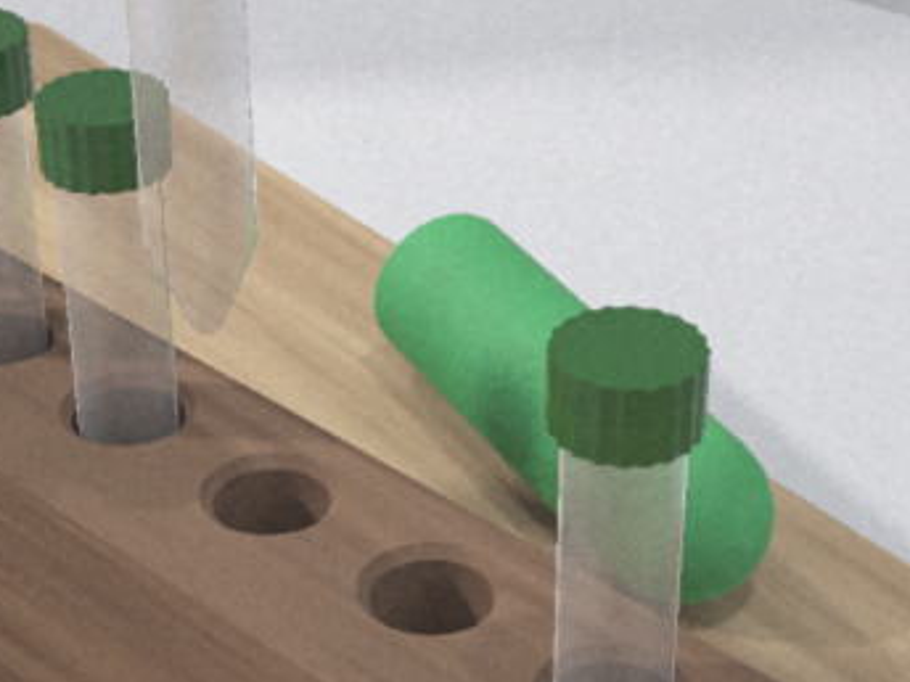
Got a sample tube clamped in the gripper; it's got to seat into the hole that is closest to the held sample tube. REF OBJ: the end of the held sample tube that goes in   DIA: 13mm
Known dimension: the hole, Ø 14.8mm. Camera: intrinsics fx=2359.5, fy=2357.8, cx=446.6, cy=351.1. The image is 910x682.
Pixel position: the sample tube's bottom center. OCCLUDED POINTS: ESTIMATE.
(207, 327)

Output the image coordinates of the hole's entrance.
(271, 492)

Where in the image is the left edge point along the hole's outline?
(211, 496)

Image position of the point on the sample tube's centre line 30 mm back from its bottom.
(192, 92)

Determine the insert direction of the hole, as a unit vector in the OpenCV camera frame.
[0.00, 0.85, 0.52]

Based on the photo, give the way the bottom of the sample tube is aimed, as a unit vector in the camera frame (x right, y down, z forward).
[0.00, 0.85, 0.52]

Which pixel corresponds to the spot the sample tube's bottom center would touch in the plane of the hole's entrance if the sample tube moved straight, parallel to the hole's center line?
(218, 507)

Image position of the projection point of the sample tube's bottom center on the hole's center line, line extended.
(262, 313)

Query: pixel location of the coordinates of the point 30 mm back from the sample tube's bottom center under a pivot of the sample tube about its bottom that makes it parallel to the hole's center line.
(192, 92)

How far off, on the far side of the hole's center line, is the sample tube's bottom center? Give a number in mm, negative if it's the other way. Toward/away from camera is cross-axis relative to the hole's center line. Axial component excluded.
-2.6

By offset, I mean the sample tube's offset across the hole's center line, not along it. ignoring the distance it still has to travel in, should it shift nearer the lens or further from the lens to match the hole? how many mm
further from the lens, 2.6 mm

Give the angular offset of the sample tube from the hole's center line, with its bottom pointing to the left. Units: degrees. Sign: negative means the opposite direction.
0.0
